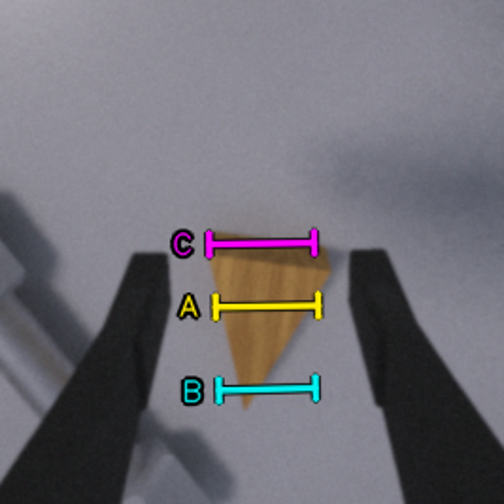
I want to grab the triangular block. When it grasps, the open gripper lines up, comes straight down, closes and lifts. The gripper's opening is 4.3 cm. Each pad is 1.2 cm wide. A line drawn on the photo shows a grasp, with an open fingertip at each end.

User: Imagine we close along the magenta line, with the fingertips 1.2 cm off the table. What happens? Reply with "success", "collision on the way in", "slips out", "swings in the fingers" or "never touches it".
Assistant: collision on the way in
